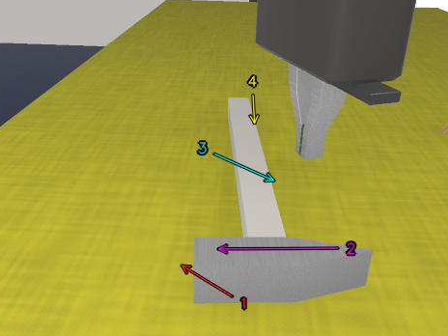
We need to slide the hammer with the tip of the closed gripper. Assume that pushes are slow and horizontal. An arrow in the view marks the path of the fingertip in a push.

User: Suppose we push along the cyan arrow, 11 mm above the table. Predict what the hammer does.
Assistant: It slides, and turns clockwise by about 20° (seen from above).
